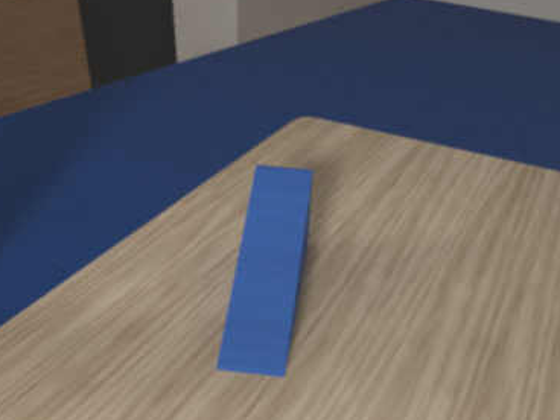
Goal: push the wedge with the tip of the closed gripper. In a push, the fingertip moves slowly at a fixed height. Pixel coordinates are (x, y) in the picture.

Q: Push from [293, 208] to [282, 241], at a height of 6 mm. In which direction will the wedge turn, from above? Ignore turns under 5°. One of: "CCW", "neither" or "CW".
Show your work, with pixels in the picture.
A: In the picture, it goes mostly down.
The center of mass is at [273, 258]. Projected to the push's height, it's at [272, 274].
The push's line passes through the center of mass.
Pushing down, through the center of mass, slides it with almost no turn.
Answer: neither
